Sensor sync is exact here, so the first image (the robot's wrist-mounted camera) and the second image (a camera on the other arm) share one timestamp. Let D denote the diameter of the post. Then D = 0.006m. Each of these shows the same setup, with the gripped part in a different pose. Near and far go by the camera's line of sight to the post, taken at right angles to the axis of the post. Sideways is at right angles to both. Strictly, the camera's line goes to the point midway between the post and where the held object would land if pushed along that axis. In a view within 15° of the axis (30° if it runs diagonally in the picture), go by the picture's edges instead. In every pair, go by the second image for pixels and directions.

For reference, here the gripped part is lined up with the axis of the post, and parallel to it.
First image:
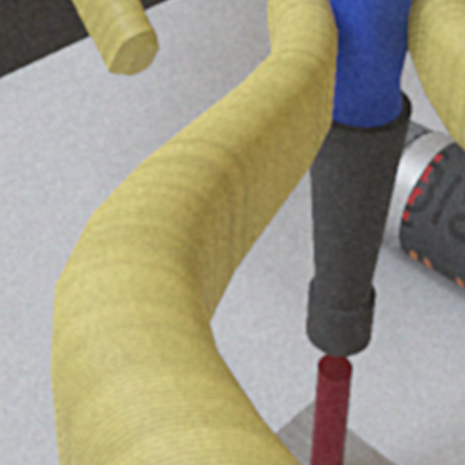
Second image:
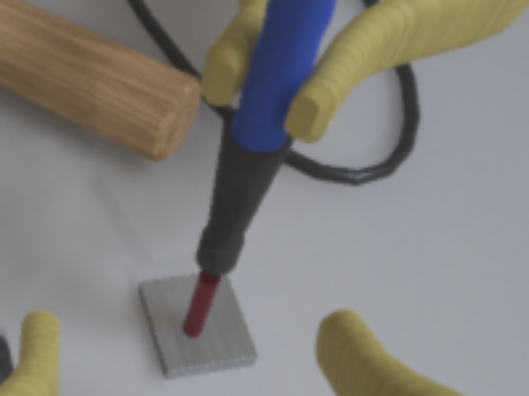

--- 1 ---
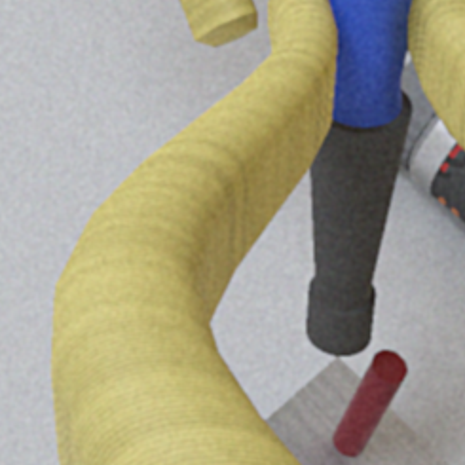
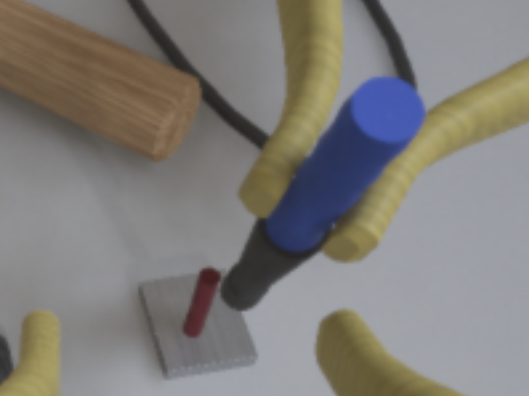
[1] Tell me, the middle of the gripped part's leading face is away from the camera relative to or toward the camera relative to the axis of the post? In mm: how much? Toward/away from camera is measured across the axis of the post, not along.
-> toward, 4 mm
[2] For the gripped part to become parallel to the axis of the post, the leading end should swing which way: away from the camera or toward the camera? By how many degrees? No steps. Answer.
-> toward, 15.3°
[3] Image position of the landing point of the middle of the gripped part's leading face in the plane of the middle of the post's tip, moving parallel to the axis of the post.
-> (237, 299)
